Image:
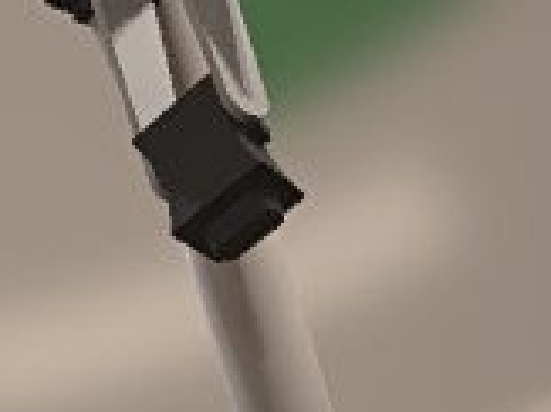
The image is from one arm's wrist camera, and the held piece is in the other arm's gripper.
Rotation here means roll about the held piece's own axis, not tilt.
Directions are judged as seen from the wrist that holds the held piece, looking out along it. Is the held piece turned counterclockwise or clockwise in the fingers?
counterclockwise

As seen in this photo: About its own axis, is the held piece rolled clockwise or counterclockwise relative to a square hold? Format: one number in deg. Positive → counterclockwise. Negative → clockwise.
-21.0

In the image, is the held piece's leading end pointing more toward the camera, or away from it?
toward

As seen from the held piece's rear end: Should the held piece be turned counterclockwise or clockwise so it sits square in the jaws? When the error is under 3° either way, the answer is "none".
clockwise

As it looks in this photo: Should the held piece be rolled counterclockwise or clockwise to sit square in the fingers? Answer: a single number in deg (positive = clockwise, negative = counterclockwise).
-21.0
